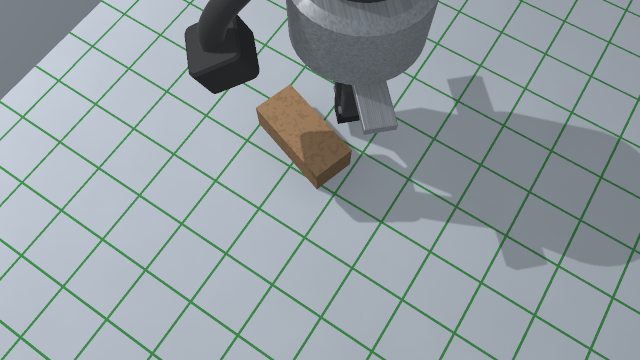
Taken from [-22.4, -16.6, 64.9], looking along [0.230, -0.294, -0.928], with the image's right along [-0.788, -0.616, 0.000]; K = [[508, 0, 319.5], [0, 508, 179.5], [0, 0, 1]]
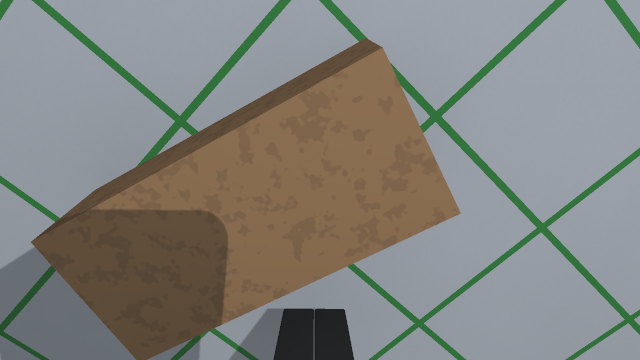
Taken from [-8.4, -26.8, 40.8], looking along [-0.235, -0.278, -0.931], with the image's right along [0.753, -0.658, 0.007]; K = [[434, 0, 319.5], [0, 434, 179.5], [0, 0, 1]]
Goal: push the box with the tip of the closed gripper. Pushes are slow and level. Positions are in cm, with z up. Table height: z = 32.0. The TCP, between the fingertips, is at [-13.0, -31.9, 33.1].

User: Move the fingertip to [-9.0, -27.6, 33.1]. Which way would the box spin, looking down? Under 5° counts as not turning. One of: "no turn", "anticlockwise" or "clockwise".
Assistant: anticlockwise
